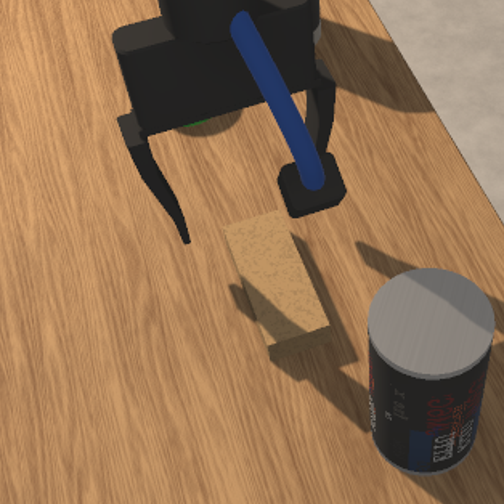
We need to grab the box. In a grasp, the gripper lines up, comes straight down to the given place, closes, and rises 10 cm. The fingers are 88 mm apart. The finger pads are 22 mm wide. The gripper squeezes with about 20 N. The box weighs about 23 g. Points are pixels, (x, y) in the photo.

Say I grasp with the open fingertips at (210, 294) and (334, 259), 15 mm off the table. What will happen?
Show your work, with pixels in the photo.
Way in: clear.
The fingers overlap it by 5 mm from their tips.
Width at the pads: 42 mm
Once gripped, the pads press on it head-on.
Weight: about 23 g
Center of mass: (275, 282), 2 mm horizontally from the middle of where it's gripped
The pads can hold that.
Answer: It's held firmly, and lifts cleanly.
